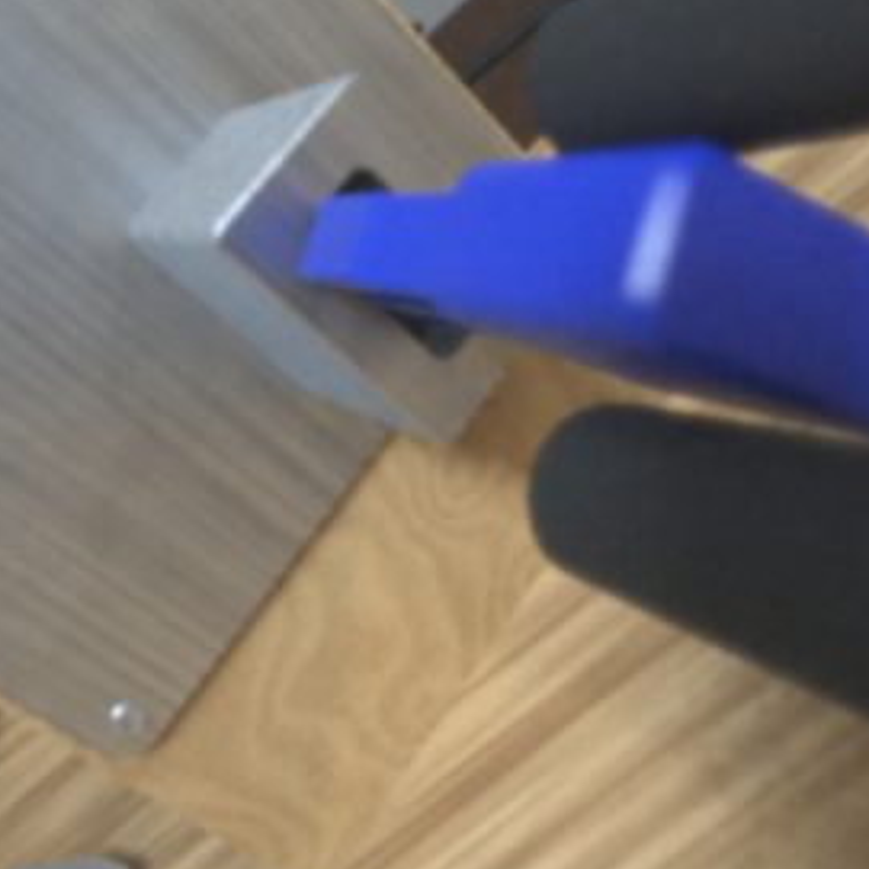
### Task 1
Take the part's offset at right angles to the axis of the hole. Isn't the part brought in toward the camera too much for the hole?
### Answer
Yes
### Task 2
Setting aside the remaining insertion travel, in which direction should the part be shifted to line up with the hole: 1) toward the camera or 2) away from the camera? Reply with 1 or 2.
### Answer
2
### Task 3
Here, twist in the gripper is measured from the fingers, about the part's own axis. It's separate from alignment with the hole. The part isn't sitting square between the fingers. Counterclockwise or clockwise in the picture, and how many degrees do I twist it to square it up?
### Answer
Counterclockwise, 18°
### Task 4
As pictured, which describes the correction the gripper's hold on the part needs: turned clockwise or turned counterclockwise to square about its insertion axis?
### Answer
It needs to be turned counterclockwise.
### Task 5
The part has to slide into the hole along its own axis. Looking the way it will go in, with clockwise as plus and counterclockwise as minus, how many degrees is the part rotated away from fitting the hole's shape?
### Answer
-23°
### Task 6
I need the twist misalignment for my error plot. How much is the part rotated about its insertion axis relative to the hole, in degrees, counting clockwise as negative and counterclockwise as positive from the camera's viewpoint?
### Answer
23°
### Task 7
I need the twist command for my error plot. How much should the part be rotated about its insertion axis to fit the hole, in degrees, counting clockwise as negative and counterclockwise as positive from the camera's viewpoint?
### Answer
-23°
